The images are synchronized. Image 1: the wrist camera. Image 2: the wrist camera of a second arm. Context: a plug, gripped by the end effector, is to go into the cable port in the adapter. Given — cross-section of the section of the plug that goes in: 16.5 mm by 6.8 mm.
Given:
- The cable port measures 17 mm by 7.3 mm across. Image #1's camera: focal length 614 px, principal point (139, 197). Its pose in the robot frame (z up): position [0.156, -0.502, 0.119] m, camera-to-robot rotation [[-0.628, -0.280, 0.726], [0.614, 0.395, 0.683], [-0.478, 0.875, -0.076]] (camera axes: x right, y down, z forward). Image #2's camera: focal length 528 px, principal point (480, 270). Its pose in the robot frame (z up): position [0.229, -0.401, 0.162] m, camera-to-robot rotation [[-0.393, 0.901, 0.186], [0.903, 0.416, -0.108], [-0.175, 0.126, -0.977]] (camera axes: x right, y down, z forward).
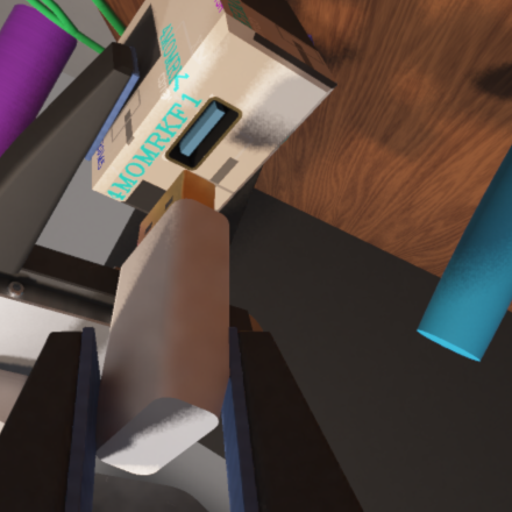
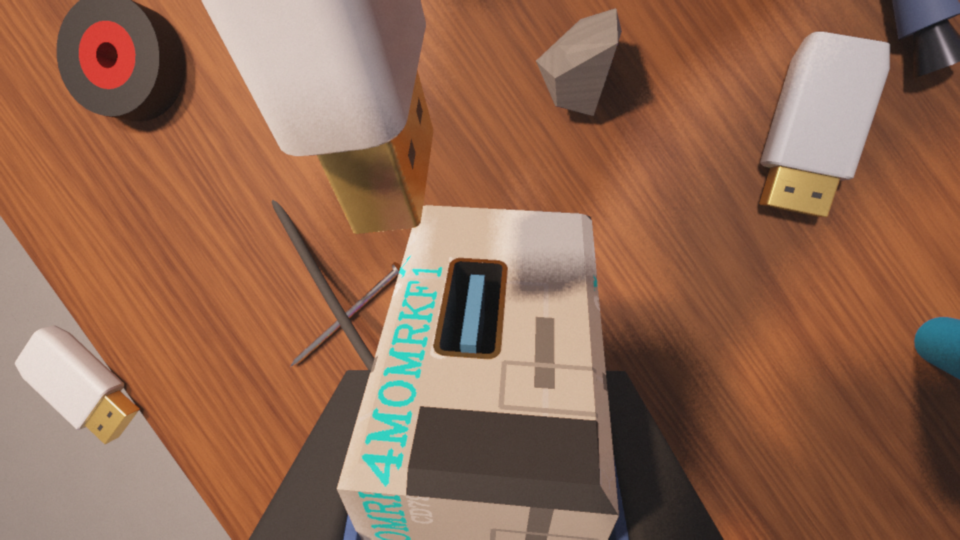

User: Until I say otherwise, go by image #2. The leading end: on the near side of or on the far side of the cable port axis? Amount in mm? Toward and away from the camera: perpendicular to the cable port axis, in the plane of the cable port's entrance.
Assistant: near side, 2.4 mm
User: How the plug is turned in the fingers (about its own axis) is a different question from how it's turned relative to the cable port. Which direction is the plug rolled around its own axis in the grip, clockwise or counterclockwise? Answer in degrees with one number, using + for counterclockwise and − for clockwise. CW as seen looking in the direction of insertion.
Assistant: -30.4
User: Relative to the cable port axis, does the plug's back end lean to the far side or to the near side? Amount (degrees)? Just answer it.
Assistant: near side, 3.0 deg
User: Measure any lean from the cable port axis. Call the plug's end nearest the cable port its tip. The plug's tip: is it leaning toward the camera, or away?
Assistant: away
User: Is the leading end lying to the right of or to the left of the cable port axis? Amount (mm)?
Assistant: left, 8.0 mm
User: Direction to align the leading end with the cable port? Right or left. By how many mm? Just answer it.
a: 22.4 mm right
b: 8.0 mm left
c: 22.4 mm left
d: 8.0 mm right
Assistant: d
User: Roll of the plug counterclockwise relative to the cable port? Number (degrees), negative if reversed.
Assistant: 3.8
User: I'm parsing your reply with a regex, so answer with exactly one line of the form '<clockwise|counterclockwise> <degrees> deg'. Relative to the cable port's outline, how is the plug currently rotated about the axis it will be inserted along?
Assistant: counterclockwise 3.8 deg
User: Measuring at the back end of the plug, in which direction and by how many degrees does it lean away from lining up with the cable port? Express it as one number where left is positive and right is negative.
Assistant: +9.4°
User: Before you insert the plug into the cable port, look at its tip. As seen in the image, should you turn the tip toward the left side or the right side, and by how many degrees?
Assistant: The left side, 9.4 degrees
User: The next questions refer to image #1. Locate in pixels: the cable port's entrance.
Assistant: (202, 135)
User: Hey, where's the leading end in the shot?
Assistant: (176, 205)
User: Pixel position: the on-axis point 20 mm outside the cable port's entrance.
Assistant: (217, 194)
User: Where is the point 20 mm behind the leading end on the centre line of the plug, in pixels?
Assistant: (169, 285)
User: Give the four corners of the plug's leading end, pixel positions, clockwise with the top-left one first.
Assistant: (184, 167), (216, 184), (169, 239), (139, 224)
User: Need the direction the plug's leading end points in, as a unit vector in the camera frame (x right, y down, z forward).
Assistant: [0.11, -0.63, 0.77]
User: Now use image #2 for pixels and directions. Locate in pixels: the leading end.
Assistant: (397, 178)
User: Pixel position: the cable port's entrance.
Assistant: (473, 304)
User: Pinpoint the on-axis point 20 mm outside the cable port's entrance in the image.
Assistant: (470, 186)
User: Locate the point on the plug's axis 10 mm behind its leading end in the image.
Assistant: (366, 92)
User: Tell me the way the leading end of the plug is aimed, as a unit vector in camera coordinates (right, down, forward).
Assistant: [0.16, 0.66, 0.74]
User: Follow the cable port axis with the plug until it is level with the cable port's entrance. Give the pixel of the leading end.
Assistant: (416, 321)
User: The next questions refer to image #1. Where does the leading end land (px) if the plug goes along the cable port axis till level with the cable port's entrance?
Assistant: (164, 133)
